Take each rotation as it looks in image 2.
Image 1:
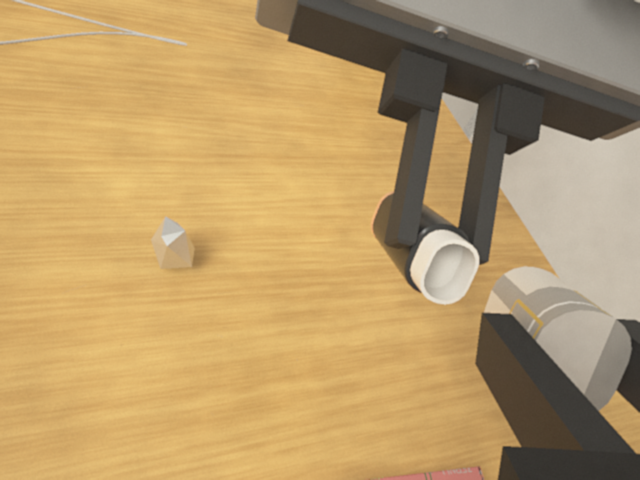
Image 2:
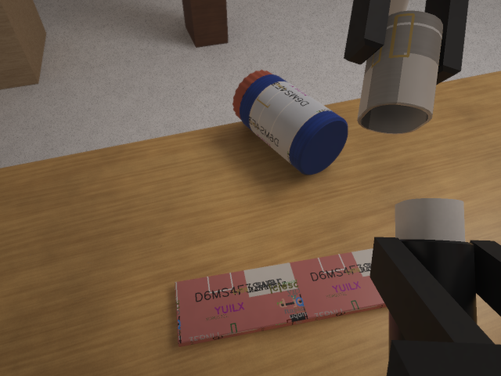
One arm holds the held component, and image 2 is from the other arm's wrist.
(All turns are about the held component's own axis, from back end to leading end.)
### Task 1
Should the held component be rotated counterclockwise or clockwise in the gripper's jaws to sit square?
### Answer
Clockwise
